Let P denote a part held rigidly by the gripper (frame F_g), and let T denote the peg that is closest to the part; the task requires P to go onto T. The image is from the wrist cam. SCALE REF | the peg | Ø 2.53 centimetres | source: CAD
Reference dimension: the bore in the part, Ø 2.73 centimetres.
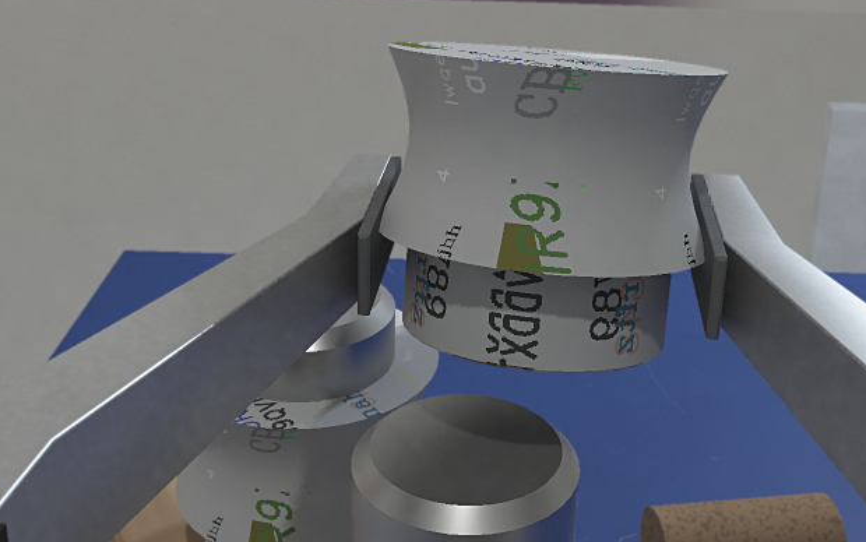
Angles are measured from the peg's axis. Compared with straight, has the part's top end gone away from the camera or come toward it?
Away

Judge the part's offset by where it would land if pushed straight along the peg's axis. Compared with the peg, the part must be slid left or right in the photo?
Left

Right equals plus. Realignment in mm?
-7 mm

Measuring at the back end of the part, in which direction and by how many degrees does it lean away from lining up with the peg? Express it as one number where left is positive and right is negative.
-2°

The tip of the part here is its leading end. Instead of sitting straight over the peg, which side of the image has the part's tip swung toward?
Left

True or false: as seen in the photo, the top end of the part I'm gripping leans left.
False

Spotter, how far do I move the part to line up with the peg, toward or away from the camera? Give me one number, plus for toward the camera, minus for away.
+10 mm

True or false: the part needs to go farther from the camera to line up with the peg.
False

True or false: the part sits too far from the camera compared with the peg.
True
